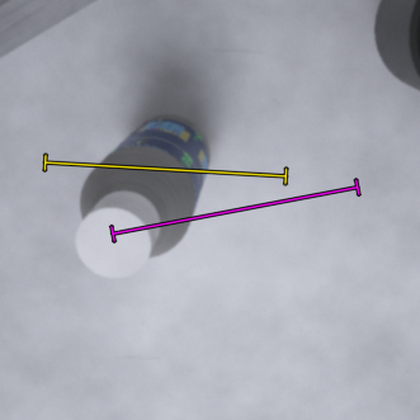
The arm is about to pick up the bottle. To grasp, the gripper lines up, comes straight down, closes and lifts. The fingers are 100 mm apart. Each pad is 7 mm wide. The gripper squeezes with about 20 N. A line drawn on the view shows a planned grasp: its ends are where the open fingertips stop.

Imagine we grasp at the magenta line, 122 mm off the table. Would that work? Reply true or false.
false
